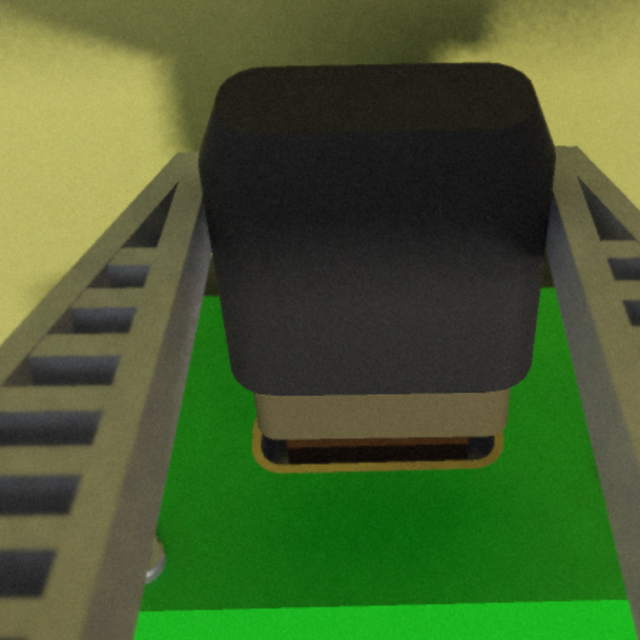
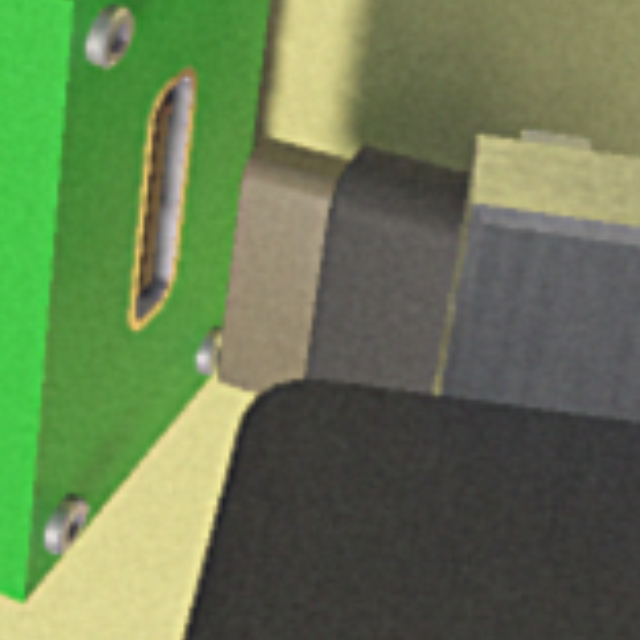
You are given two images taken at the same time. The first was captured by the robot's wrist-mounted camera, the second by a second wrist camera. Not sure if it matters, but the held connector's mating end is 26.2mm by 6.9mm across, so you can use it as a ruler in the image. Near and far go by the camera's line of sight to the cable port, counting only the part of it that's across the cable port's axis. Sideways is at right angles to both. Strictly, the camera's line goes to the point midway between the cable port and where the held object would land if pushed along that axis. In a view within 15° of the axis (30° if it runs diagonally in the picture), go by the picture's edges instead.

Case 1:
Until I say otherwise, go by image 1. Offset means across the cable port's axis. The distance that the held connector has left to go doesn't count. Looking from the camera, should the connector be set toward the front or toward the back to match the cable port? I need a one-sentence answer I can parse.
It should be set toward the back.
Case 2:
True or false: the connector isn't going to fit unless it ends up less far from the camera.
False
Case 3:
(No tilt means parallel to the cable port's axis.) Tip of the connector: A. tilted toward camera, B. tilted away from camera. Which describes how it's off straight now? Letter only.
A
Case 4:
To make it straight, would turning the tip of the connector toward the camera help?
No
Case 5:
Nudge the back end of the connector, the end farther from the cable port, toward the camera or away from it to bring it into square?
Toward the camera
